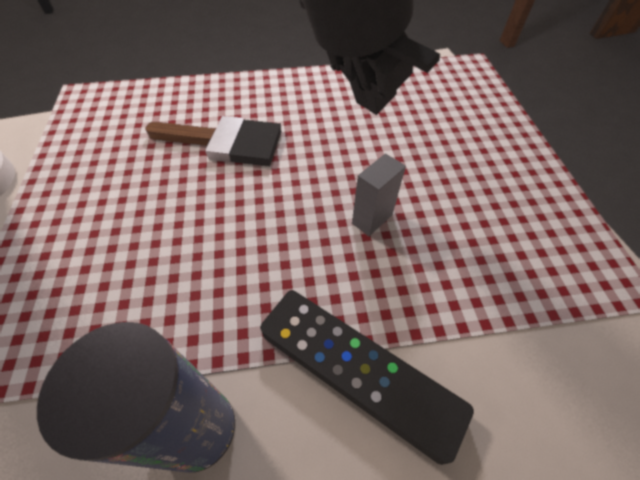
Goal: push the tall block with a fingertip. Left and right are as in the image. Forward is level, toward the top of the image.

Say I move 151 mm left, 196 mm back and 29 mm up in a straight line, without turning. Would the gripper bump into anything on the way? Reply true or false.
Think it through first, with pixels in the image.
Path of the gripper's tip: (376, 98) to (47, 333)
Height above the table: 119 mm to 148 mm
Nothing is in the way.
Answer: false
